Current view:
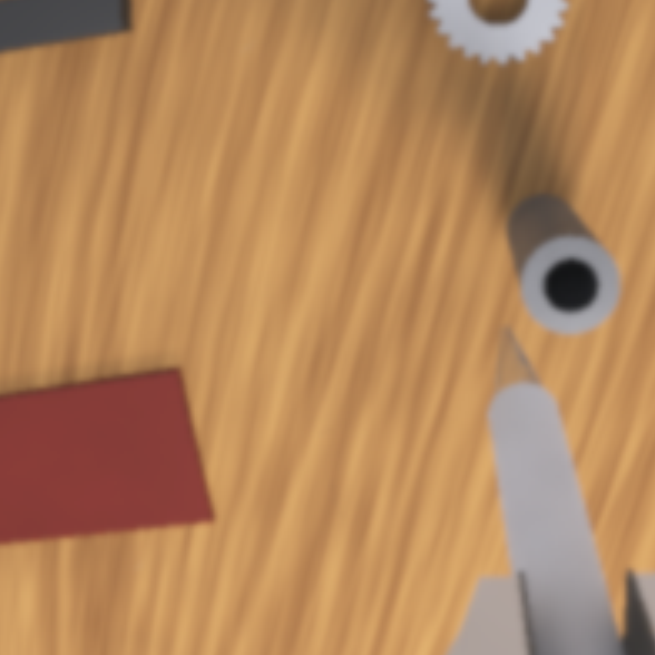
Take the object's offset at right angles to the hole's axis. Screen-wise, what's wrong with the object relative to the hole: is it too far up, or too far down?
It's too far down on the screen.
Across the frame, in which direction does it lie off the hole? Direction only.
left
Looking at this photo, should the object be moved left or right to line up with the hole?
It should be moved right.
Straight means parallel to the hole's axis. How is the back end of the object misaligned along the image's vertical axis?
Tilted down
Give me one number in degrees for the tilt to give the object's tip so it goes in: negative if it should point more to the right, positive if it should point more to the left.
-3°
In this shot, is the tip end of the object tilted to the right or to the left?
It's tilted to the left.
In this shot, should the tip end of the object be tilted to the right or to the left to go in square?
It should be tilted to the right.
